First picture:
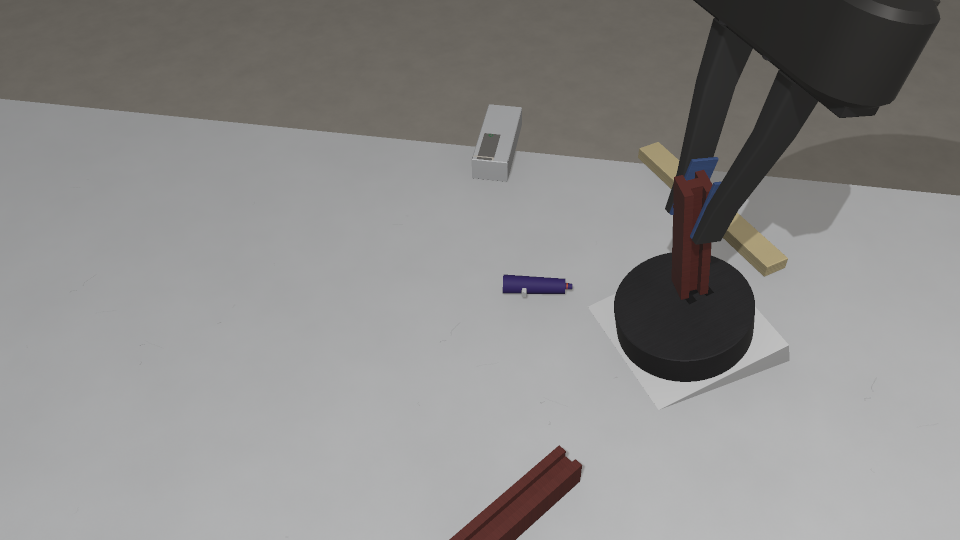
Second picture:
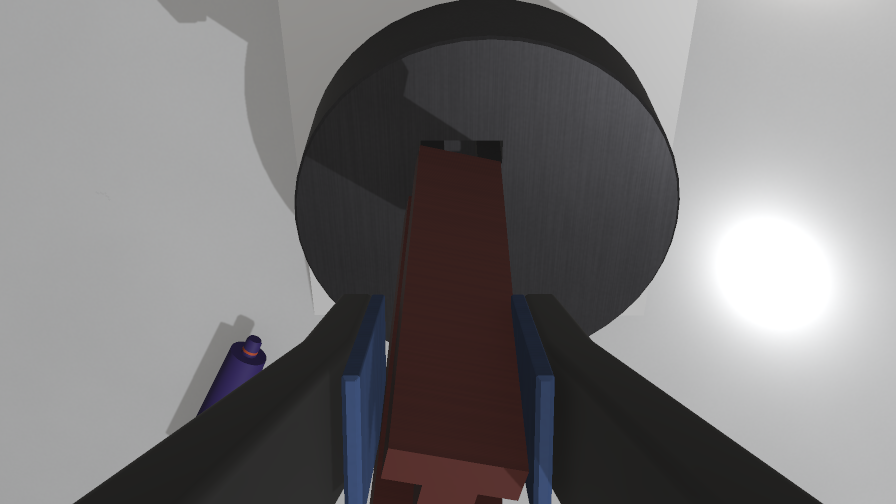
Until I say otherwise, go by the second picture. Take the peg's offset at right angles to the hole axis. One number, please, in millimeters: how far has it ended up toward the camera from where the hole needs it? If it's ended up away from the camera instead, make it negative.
-2 mm

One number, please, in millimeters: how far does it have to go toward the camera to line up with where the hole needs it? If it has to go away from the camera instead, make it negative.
+2 mm

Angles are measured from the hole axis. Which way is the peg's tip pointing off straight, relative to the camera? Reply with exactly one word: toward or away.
away

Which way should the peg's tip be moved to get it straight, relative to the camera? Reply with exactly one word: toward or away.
toward

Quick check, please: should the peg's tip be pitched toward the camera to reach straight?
Yes

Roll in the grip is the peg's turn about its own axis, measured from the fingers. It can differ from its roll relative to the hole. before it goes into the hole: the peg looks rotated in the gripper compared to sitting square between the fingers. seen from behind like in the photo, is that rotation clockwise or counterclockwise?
clockwise

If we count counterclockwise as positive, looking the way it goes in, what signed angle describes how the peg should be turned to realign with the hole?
12°

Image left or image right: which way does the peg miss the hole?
Image left
